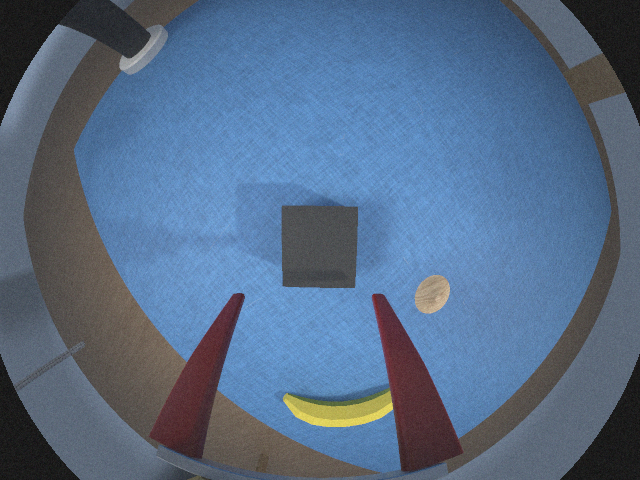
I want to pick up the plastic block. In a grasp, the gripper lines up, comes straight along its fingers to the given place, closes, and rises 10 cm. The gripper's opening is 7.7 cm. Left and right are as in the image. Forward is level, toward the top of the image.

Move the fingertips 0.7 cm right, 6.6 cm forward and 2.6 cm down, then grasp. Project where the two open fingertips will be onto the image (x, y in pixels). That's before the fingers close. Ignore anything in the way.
[263, 191] and [375, 189]

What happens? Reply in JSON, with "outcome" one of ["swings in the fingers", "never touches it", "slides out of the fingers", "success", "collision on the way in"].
{"outcome": "never touches it"}
